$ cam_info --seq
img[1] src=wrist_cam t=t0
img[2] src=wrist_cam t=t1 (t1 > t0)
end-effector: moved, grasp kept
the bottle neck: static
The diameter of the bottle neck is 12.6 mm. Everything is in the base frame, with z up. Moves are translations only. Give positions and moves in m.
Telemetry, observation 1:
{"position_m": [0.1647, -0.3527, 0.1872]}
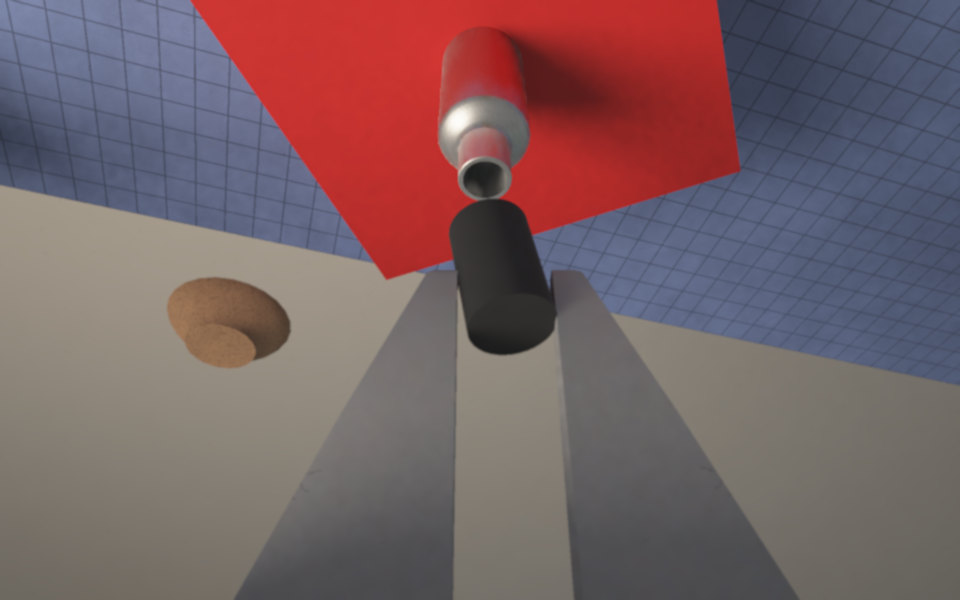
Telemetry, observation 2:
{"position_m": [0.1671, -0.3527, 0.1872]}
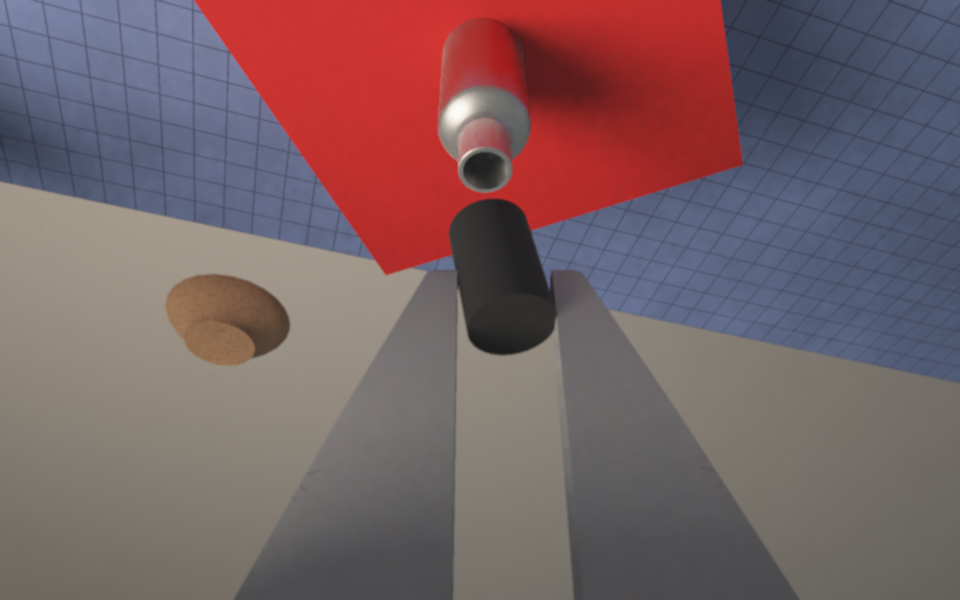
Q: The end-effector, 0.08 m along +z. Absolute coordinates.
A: [0.1671, -0.3527, 0.2672]

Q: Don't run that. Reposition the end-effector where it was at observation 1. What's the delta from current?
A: [-0.0024, 0.0000, 0.0000]
